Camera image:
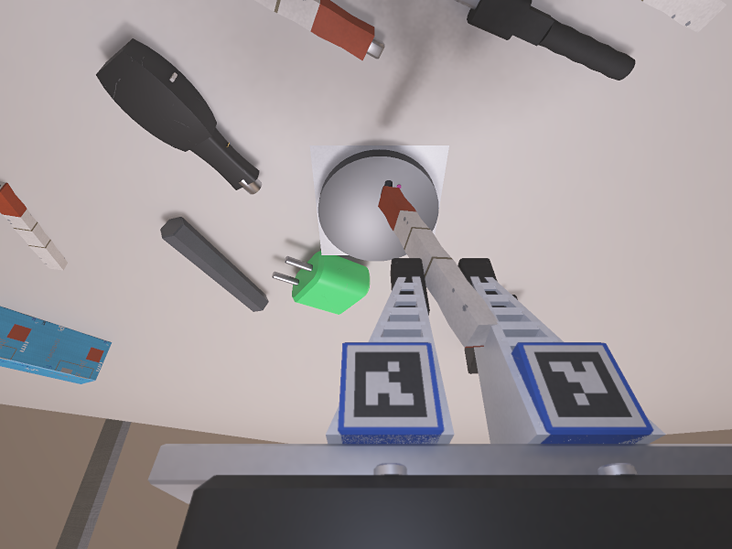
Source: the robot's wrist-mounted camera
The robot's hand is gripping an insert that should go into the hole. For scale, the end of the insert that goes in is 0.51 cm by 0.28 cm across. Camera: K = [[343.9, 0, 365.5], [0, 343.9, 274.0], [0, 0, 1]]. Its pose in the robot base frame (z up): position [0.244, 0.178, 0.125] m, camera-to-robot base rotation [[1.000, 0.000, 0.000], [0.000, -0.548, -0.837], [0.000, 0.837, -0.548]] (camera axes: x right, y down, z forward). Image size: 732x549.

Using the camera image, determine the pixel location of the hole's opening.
[388, 186]

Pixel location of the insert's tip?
[384, 191]

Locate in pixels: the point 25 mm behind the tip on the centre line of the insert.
[407, 225]

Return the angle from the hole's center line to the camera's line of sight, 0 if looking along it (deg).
27

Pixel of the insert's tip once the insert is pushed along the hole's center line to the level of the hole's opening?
[382, 169]

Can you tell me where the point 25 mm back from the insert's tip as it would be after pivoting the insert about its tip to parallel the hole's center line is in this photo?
[387, 228]

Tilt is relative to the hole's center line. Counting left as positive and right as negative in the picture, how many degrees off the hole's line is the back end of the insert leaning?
-15°

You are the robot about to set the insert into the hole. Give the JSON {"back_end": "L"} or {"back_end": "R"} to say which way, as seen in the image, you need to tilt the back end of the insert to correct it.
{"back_end": "L"}

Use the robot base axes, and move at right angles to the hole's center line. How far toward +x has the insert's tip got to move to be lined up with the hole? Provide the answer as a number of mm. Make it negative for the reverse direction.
2.8

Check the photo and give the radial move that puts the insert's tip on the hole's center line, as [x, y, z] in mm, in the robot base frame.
[2.8, -7.4, 2.0]

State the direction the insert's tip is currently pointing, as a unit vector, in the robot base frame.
[-0.26, -0.28, -0.93]

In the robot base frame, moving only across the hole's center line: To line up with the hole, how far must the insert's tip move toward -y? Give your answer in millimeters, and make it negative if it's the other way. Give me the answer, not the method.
7.4

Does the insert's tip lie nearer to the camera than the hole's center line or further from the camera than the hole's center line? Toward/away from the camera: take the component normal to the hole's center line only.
nearer

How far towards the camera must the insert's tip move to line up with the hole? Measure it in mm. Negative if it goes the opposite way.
-8.0

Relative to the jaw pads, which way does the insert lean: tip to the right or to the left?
left

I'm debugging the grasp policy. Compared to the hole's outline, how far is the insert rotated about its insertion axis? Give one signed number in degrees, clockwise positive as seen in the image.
14°

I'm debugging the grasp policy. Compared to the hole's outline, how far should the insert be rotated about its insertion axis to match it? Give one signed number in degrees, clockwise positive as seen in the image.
-14°

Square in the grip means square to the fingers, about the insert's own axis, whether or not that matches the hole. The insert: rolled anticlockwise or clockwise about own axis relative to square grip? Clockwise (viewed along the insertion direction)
clockwise
